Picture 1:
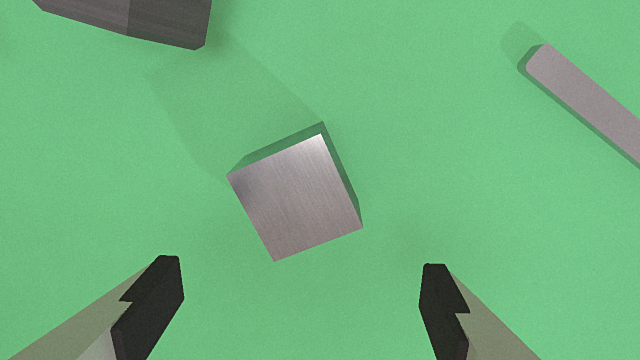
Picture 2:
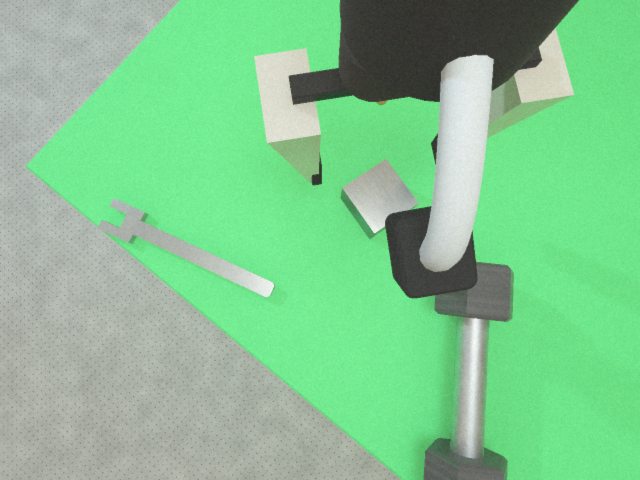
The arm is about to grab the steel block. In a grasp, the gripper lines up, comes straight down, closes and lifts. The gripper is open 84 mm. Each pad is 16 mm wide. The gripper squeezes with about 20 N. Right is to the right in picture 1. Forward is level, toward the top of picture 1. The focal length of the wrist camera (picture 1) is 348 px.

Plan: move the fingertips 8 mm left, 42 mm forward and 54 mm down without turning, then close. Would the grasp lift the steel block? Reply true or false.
false

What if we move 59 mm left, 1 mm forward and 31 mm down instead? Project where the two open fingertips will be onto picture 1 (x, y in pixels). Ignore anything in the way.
[80, 232] and [267, 238]

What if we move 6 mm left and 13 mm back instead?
[172, 307] and [401, 315]
